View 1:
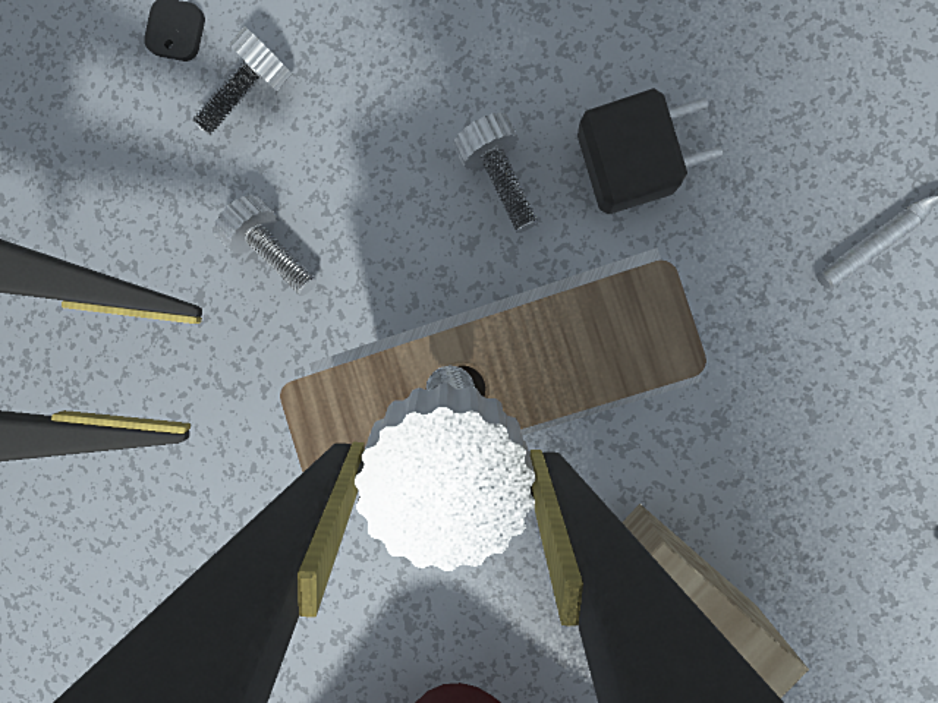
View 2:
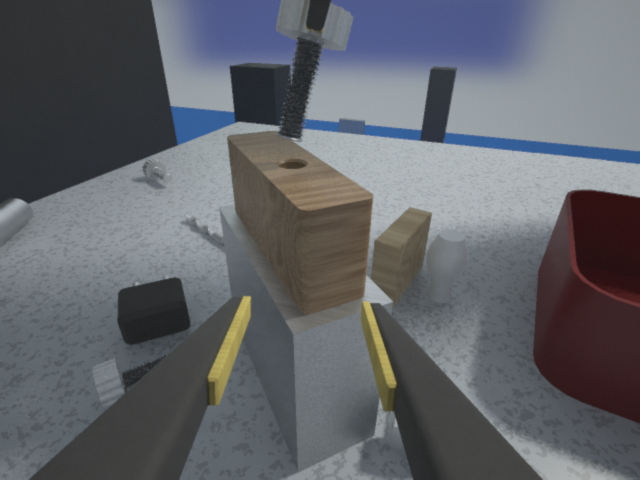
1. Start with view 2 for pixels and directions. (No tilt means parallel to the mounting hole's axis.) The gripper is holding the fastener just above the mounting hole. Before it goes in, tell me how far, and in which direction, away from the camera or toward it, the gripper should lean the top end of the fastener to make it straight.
9 degrees, toward the camera

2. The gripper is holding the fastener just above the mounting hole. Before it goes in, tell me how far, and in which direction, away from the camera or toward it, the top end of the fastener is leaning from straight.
9 degrees, away from the camera

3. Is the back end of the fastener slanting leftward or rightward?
It slants rightward.

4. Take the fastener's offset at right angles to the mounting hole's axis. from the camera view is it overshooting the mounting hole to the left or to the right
to the left

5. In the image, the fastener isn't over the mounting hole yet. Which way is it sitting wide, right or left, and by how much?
Left, 0.8 mm

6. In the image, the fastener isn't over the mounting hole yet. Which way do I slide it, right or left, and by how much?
Right, 0.8 mm

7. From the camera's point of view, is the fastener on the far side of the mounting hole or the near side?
The near side

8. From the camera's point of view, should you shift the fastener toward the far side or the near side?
The far side
